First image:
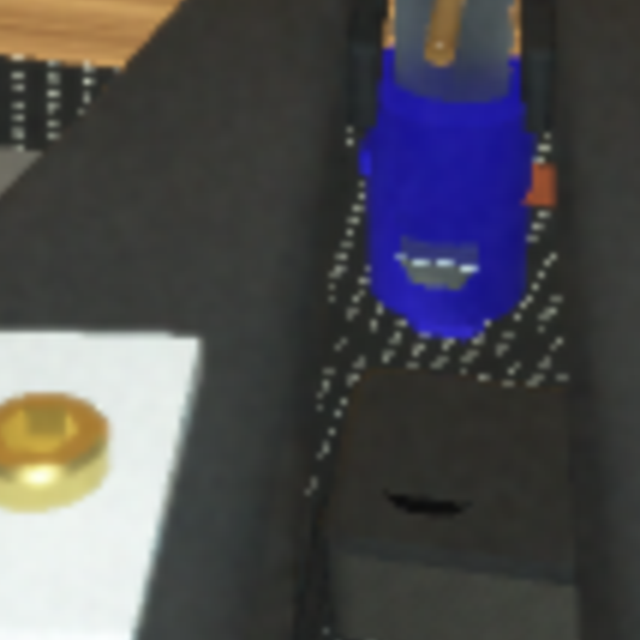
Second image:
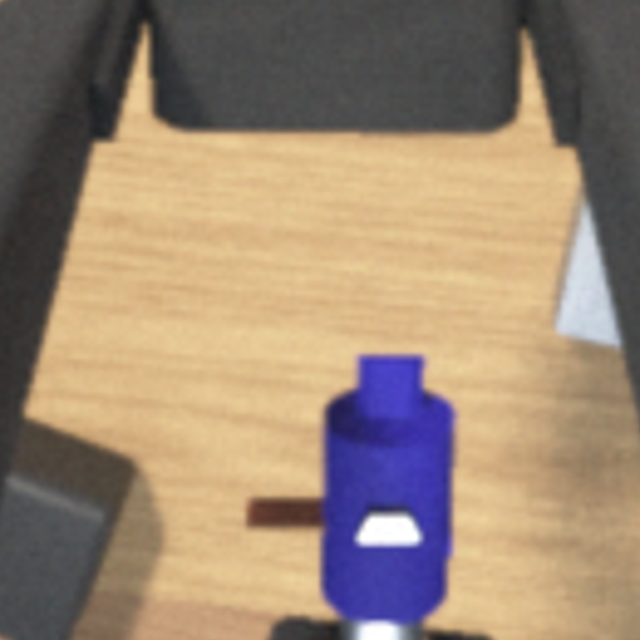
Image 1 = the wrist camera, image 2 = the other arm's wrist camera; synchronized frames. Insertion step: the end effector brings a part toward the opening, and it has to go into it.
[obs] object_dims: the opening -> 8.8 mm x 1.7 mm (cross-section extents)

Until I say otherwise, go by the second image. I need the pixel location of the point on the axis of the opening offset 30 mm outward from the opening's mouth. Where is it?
(404, 378)
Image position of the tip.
(391, 357)
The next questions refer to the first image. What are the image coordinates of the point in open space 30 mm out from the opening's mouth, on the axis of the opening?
(430, 302)
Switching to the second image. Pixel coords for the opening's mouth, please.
(413, 110)
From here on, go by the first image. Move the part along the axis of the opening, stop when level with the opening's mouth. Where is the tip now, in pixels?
(438, 514)
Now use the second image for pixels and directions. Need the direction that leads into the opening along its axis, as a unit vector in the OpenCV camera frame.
[0.01, -0.90, -0.43]
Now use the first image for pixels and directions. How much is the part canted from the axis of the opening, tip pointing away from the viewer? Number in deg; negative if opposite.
0
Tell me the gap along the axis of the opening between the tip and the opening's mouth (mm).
27.0 mm
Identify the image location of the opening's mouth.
(425, 506)
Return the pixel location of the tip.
(444, 332)
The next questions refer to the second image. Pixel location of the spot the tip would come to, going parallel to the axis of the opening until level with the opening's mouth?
(398, 114)
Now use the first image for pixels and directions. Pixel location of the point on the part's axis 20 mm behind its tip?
(449, 172)
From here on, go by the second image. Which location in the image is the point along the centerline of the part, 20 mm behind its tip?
(386, 516)
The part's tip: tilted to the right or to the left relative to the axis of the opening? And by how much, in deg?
0°
